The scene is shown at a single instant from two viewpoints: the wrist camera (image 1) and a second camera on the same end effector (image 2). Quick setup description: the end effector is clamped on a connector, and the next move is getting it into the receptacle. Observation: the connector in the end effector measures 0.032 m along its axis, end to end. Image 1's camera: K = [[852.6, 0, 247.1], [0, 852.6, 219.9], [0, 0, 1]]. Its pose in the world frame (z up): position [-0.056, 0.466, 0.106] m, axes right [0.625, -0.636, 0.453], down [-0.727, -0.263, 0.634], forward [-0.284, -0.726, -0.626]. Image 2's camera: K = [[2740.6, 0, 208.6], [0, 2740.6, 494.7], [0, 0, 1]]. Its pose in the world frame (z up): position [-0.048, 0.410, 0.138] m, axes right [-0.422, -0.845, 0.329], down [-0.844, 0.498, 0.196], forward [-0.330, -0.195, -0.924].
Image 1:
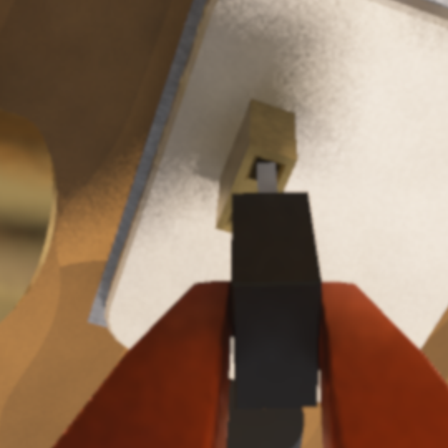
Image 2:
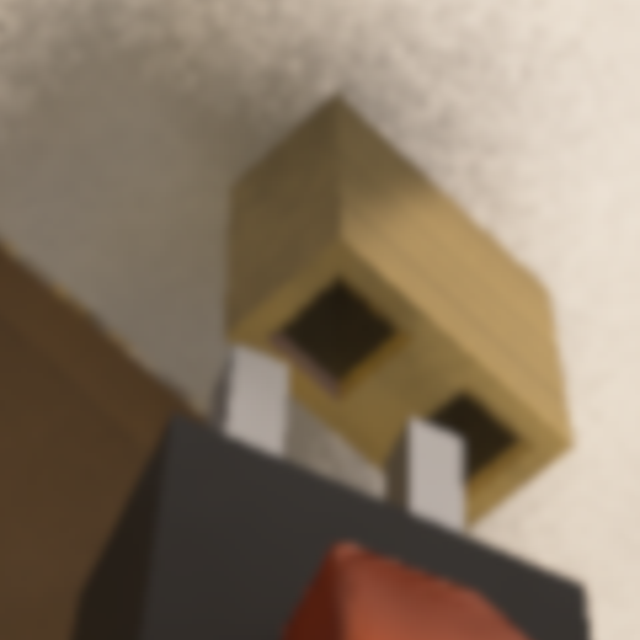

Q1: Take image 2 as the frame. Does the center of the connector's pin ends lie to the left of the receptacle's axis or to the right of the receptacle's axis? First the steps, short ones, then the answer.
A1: Tip at (336, 414), receptacle at (401, 393)
Gap along the axis ≈ 6.7 mm
Pushed straight in, it lands at (334, 332)
Its miss has a component of 63.9 px to the left
Scale that way ≈ 22.57 px/mm
Offset = 63.9 / 22.57 = 2.8 mm
=> left
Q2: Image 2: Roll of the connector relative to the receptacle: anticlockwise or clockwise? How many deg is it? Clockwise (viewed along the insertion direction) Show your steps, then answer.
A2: Across its tip, its midline runs from (224, 366) to (447, 461)
Matched to the receptacle, that would run from (249, 334) to (421, 491)
So it's rolled about 20° anticlockwise
=> anticlockwise, 20°
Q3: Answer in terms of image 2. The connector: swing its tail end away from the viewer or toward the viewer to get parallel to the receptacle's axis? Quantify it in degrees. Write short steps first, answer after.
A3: If it were straight, the connector would be seen about 32° from end-on
It's seen about 29° from end-on
Its tail end leans 32 - 29 = 3° toward the viewer, so its tip points away from the viewer
=> away, 3°
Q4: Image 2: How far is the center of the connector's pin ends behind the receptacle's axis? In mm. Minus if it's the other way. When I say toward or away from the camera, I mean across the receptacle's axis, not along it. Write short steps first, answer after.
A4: Image 2: tip at (336, 414), receptacle at (401, 393)
Image 1: tip at (266, 197), receptacle at (255, 195)
Let g be the gap along the axis, d the offset away from image 2's camera, and s the offset to the right in image 2
s ≈ -2.8 mm
In image 2 it looks 0.7 mm out along the axis: 0.53 g + 0.85 d + 0.02 s = 0.7
In image 1 it looks 1.5 mm across the axis (right is positive): -0.87 d + 0.5 s = 1.5
Solving: g = 6.8 mm, d = -3.3 mm
=> -3.3
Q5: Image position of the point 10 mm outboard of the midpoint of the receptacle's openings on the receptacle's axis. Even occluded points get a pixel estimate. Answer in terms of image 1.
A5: (254, 235)
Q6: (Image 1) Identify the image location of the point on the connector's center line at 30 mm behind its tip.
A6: (275, 339)
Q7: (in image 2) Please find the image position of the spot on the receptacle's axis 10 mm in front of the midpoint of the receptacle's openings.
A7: (409, 520)
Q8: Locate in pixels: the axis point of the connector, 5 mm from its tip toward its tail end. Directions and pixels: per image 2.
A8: (334, 474)
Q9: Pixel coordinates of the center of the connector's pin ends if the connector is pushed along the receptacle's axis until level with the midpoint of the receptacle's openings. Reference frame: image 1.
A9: (266, 171)
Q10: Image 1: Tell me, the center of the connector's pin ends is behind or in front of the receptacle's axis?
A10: in front
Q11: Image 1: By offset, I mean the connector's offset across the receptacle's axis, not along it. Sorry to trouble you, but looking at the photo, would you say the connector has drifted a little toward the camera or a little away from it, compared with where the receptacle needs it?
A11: toward
